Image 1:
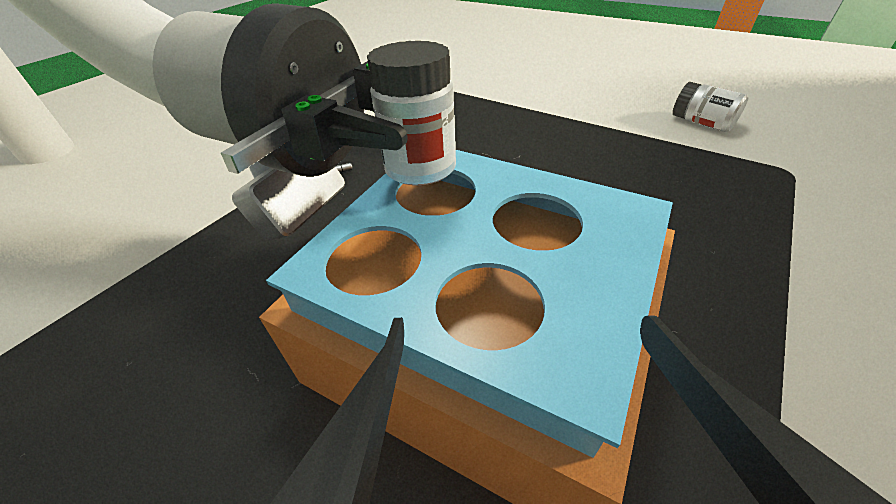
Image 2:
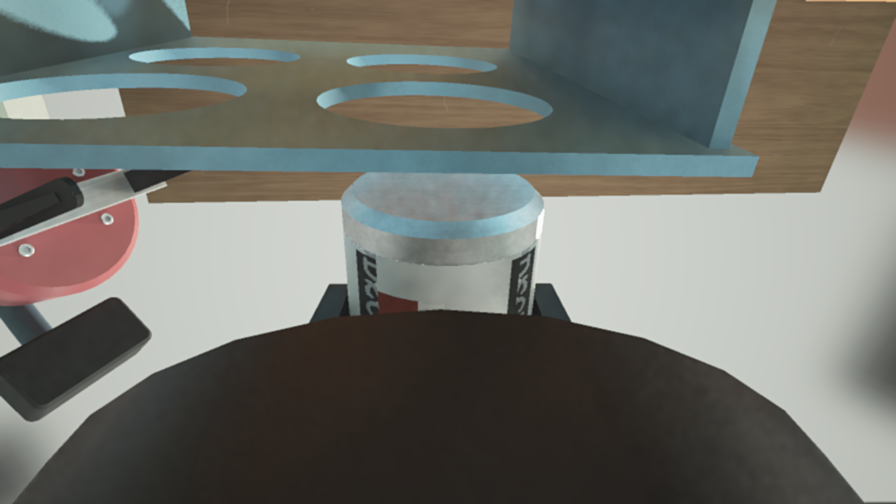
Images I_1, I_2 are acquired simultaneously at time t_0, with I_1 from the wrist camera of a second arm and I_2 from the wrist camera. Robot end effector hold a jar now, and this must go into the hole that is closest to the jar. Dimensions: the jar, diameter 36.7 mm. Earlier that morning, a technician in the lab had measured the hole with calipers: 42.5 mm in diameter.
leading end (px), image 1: (420, 167)
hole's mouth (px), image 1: (435, 189)
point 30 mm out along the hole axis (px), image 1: (431, 137)
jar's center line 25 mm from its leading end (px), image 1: (415, 121)
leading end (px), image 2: (443, 186)
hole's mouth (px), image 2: (435, 116)
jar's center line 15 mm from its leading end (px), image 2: (441, 259)
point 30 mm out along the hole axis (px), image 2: (431, 257)
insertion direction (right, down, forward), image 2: [0.04, -0.88, -0.47]
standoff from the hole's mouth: 10.6 mm
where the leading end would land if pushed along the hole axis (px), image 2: (445, 127)
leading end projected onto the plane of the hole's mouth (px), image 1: (422, 184)
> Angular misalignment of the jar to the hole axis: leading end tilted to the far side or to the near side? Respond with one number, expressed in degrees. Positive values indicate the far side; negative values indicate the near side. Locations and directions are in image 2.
1.0
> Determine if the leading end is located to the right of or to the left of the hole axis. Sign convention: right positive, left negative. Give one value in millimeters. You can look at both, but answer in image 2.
1.9
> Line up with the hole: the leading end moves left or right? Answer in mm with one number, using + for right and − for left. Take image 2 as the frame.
-1.9
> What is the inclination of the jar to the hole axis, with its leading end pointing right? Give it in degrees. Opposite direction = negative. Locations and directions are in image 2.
-1.1
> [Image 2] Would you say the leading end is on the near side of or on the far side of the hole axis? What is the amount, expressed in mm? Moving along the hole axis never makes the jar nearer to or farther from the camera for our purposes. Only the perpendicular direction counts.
near side, 8.6 mm
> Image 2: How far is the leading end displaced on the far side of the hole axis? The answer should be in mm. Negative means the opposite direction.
-8.6
